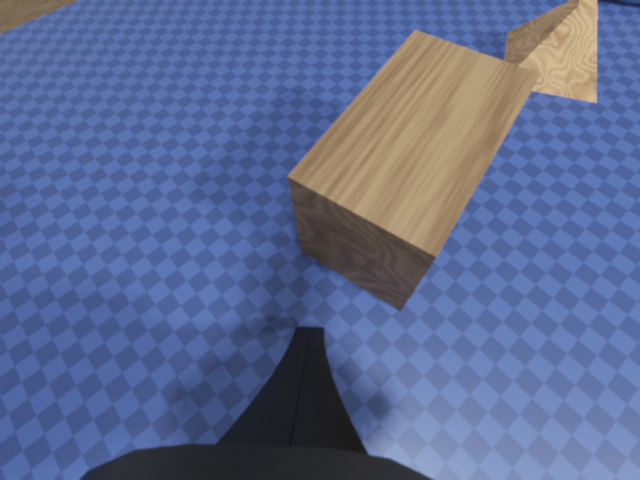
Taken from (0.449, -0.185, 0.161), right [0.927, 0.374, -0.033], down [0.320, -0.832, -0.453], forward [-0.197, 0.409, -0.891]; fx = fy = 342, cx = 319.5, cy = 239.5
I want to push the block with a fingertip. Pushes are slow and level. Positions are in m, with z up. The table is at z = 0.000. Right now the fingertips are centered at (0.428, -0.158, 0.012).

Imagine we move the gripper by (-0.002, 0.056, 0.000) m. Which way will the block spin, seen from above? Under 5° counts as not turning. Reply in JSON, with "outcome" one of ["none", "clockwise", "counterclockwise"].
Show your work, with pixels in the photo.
The push goes from (310, 330) to (350, 224).
In the photo, it goes mostly up.
The center of mass is at (407, 172). Projected to the push's height, it's at (400, 197).
The push's line passes left of the center of mass.
Pushing up, left of the center of mass, turns it clockwise.
Answer: {"outcome": "clockwise"}

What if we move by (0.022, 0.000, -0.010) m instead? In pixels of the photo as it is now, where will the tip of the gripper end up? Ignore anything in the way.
(357, 353)

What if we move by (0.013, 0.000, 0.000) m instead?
(338, 341)
